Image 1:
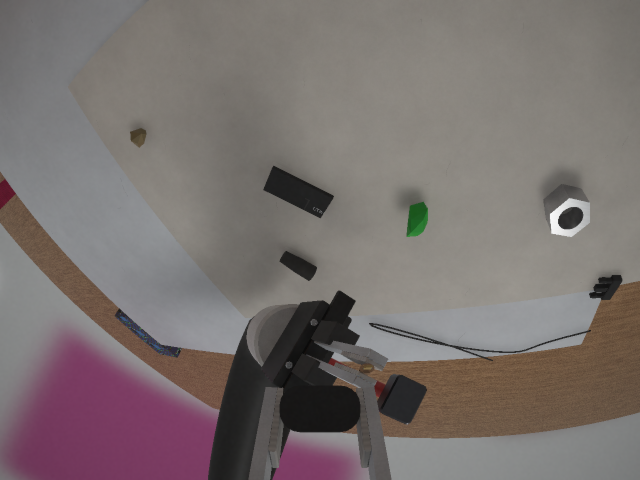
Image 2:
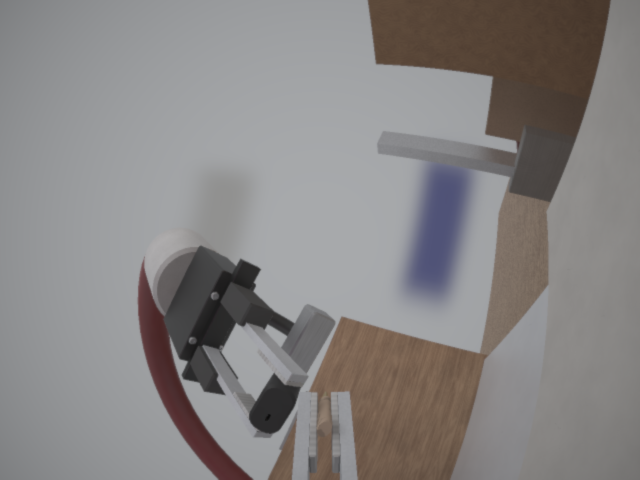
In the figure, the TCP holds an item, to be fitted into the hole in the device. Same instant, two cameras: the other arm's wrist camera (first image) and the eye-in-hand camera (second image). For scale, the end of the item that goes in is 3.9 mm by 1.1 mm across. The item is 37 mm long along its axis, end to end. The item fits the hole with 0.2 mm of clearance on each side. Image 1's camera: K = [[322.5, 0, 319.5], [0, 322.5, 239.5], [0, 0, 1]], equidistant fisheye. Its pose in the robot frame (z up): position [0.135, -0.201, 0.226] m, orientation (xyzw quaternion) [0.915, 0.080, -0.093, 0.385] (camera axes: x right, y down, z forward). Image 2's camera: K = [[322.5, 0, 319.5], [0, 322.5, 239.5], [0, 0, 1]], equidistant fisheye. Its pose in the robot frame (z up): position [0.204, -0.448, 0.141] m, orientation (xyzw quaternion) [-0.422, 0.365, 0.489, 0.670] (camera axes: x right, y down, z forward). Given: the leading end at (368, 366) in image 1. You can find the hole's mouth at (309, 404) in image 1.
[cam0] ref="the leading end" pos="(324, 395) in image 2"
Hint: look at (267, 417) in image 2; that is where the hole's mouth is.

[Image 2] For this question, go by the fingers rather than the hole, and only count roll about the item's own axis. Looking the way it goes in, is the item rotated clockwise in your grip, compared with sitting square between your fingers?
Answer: Yes
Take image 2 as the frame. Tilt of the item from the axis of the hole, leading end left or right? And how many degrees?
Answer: 1 degree left
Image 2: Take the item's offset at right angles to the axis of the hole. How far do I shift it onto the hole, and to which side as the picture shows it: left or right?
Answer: 20.0 mm to the left
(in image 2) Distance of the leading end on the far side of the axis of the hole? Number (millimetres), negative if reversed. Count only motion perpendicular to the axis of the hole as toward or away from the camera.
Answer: -19.4
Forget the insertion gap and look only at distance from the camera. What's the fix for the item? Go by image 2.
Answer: Move it away from the camera.
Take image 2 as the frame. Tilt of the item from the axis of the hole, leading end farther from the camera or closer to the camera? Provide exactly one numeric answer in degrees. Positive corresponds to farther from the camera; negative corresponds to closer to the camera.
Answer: 6
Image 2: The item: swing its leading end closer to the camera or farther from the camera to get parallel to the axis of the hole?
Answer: closer
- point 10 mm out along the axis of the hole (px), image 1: (310, 403)
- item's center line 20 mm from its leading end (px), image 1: (366, 369)
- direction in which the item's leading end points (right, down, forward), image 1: [-0.10, -0.45, -0.89]
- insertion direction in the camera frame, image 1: [0.00, -0.45, -0.89]
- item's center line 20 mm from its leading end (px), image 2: (324, 411)
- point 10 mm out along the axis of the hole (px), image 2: (262, 427)
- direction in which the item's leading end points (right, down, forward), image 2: [0.01, 0.18, 0.98]
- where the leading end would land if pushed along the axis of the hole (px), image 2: (324, 394)
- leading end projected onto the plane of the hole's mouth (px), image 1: (368, 366)
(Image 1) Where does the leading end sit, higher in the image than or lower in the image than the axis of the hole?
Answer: higher
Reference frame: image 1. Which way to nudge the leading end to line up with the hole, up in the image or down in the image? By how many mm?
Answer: 15.3 mm down
